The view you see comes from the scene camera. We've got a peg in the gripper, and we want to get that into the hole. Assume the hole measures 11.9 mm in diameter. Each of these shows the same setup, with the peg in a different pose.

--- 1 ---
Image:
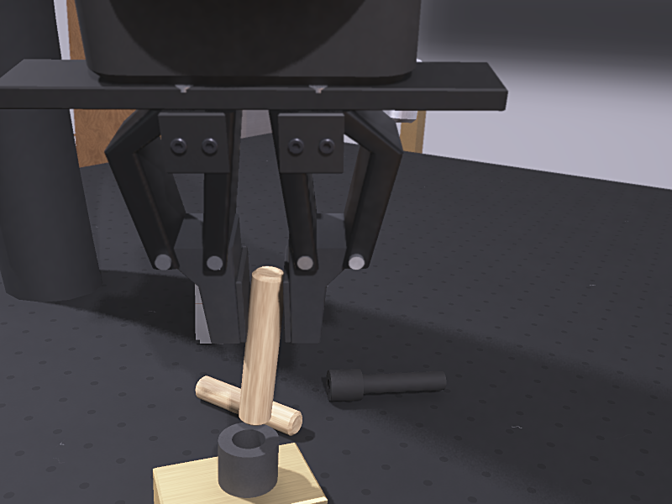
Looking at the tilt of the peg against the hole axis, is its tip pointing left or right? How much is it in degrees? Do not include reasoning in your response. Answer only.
4 degrees left

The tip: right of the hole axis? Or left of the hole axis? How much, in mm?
2 mm right

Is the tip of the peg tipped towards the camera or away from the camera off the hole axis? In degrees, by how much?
3 degrees away

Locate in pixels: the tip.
(254, 418)

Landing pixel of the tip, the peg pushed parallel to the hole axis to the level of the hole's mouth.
(254, 439)

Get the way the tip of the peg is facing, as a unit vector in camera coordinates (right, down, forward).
[-0.13, 0.93, 0.35]

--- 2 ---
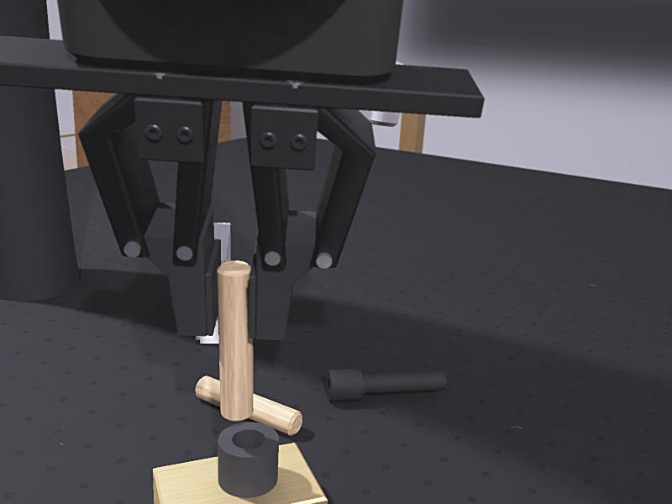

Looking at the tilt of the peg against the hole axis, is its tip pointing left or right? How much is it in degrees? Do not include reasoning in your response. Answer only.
1 degree right

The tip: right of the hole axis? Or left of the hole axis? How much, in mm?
4 mm left

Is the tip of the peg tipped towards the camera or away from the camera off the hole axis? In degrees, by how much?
3 degrees away

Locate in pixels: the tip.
(237, 414)

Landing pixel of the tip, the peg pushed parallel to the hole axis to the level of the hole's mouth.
(236, 439)

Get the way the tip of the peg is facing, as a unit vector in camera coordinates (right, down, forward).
[-0.04, 0.93, 0.36]

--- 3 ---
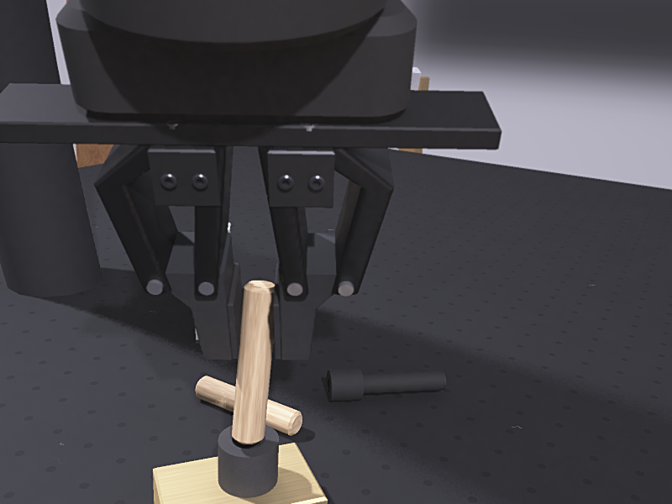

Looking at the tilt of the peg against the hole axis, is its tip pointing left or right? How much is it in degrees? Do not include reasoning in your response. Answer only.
4 degrees left

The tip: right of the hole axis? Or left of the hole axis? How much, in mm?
0 mm

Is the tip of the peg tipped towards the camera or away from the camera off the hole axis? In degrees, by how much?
5 degrees towards

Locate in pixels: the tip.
(247, 438)

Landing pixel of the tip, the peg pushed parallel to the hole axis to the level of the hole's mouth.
(247, 445)

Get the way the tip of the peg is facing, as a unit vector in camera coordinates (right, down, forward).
[-0.11, 0.97, 0.23]

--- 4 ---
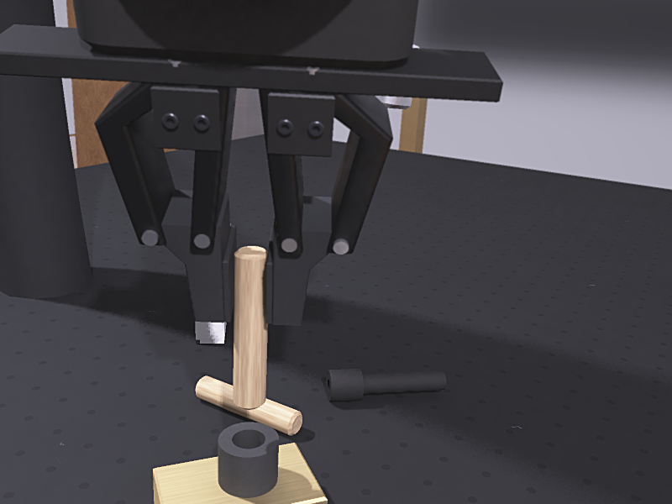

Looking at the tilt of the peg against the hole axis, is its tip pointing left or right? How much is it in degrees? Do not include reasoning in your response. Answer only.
0 degrees

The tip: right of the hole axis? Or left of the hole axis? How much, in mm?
0 mm

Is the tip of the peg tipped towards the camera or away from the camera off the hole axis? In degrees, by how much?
0 degrees

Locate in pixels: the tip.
(249, 403)

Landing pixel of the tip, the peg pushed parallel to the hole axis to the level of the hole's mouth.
(248, 439)

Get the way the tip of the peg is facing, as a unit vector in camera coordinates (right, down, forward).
[-0.06, 0.95, 0.32]

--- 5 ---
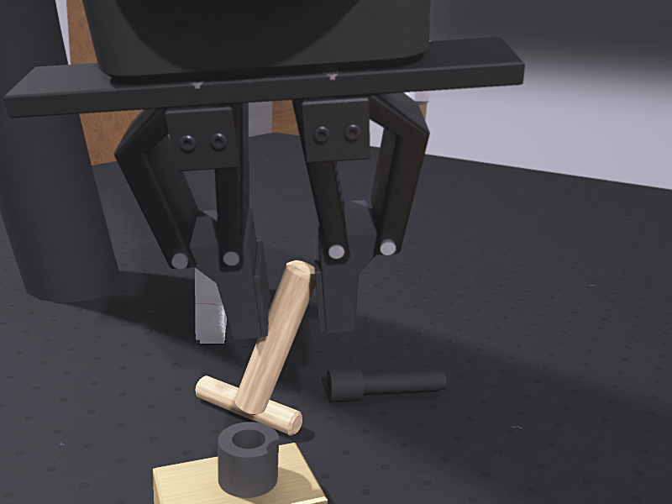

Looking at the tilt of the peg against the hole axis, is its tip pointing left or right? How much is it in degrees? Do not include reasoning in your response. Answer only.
17 degrees left

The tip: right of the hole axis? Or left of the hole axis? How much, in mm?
0 mm

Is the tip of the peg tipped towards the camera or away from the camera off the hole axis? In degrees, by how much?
4 degrees away

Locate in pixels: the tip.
(249, 406)

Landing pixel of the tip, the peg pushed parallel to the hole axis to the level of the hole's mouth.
(248, 439)

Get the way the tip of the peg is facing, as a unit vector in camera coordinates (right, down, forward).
[-0.36, 0.88, 0.32]

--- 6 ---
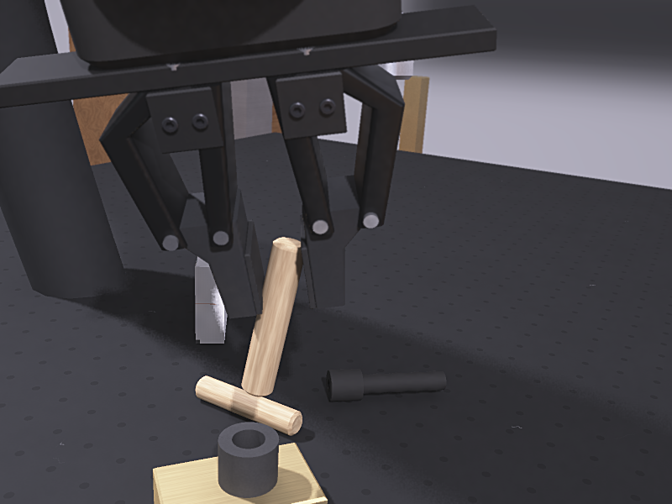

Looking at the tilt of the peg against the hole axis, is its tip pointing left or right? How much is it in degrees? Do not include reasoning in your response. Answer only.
10 degrees left

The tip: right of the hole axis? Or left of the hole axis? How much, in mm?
2 mm right

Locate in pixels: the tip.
(256, 390)

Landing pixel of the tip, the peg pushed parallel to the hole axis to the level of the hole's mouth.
(255, 432)

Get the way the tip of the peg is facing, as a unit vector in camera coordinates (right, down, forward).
[-0.23, 0.92, 0.30]

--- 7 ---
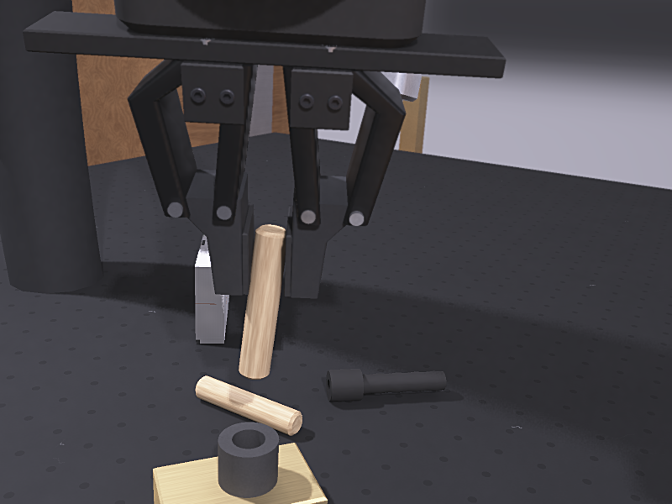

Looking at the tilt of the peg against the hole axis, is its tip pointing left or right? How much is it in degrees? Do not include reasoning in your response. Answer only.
6 degrees left

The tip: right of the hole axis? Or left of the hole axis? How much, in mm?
1 mm right

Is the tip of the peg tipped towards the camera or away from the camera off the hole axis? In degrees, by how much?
1 degree away

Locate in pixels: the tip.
(253, 373)

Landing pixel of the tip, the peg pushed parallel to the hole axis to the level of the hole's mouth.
(252, 417)

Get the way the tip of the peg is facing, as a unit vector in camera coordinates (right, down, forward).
[-0.15, 0.93, 0.32]

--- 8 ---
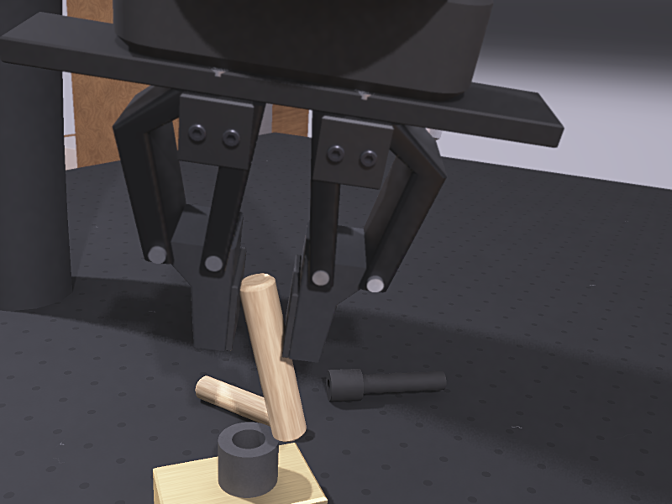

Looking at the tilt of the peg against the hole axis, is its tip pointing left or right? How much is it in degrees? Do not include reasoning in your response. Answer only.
13 degrees right

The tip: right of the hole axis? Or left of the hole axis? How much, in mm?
14 mm right

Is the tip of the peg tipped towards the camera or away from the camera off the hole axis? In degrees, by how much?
2 degrees away

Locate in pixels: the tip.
(290, 433)

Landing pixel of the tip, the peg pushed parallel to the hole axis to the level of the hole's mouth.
(288, 465)

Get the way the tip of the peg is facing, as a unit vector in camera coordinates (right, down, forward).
[0.16, 0.92, 0.36]
